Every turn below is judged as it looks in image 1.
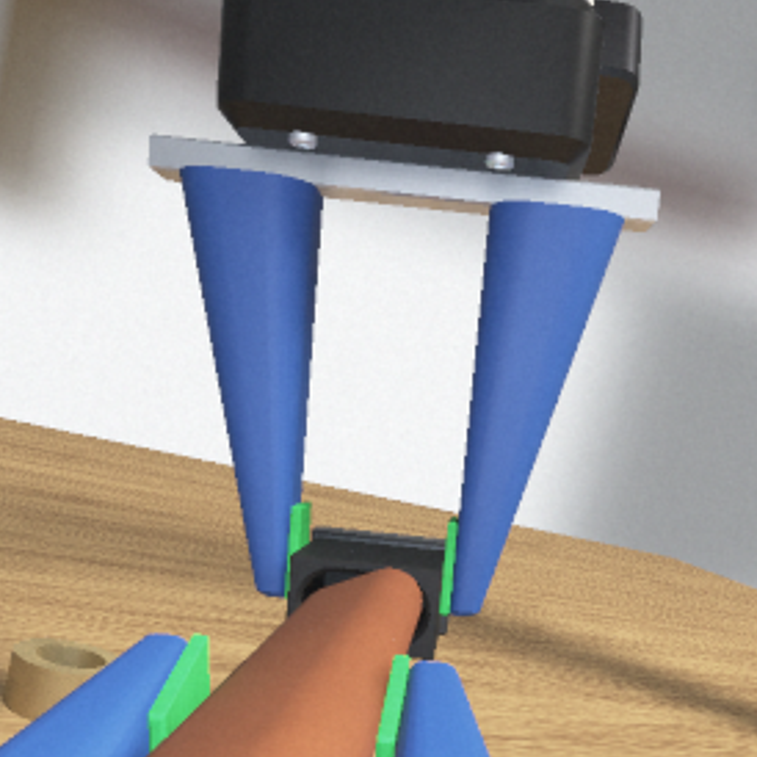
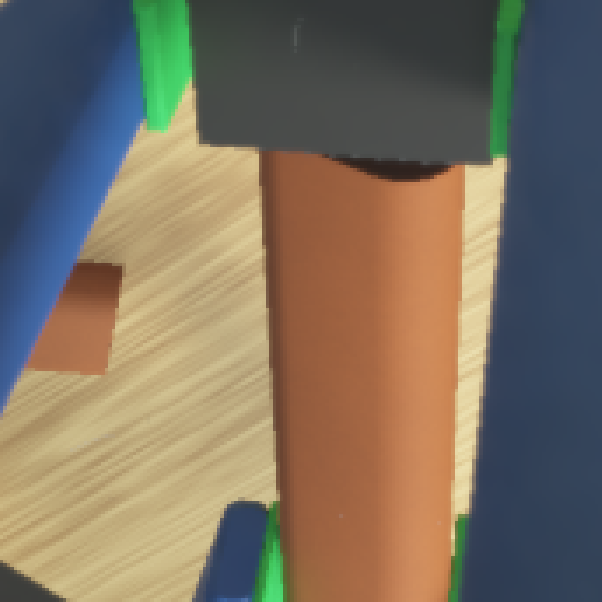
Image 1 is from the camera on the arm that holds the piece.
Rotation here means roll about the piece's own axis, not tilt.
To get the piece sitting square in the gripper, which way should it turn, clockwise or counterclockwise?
clockwise

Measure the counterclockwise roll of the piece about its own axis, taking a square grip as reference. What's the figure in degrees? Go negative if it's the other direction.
+24.6
